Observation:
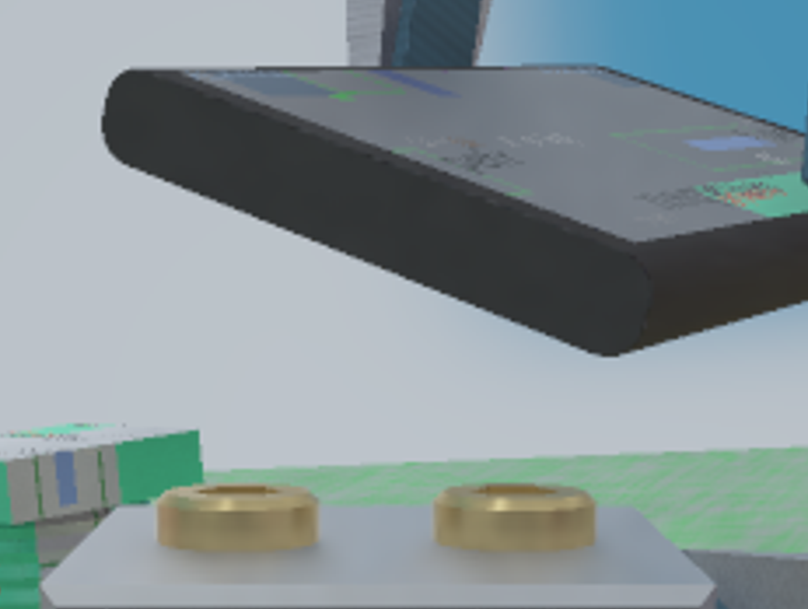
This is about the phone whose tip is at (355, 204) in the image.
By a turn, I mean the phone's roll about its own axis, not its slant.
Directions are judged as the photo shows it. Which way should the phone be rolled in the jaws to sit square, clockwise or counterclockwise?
Counterclockwise

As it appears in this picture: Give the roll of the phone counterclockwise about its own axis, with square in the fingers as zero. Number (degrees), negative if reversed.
-23

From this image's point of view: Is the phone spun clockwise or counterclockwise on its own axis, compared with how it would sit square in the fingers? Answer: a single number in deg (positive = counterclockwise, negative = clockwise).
-23

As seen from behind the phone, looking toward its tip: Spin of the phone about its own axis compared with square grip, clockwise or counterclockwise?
Counterclockwise
